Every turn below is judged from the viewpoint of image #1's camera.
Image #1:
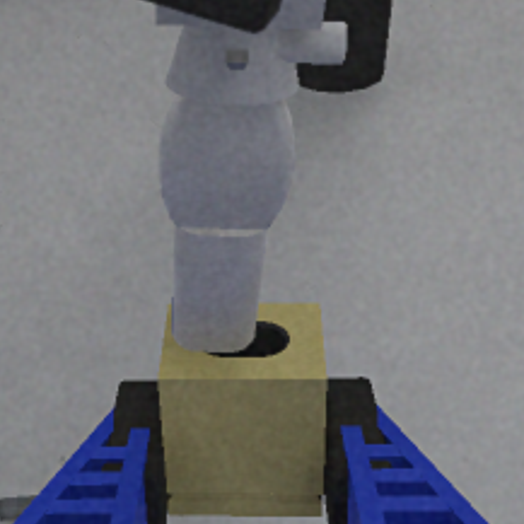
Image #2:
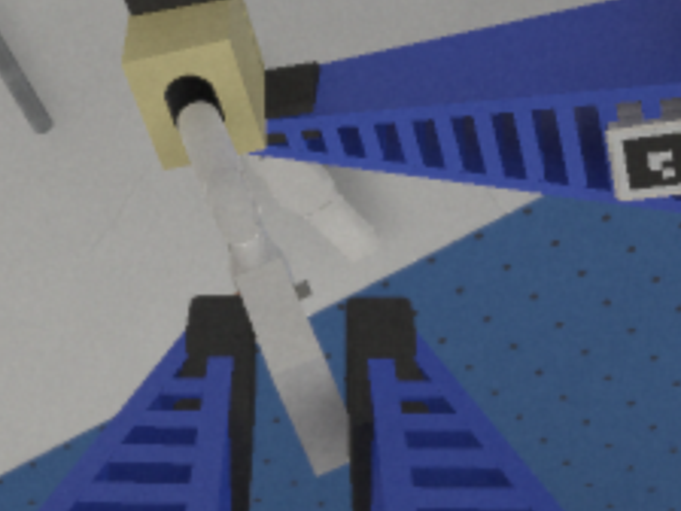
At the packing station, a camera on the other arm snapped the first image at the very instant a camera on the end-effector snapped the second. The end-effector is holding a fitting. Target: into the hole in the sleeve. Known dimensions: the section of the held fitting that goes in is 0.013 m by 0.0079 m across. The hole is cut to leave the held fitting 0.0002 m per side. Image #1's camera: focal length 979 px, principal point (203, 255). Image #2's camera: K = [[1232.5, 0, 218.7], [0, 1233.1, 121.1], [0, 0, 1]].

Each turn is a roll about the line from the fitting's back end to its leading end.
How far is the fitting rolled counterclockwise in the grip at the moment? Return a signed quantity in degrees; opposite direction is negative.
+18.3

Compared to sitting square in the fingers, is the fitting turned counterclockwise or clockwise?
counterclockwise
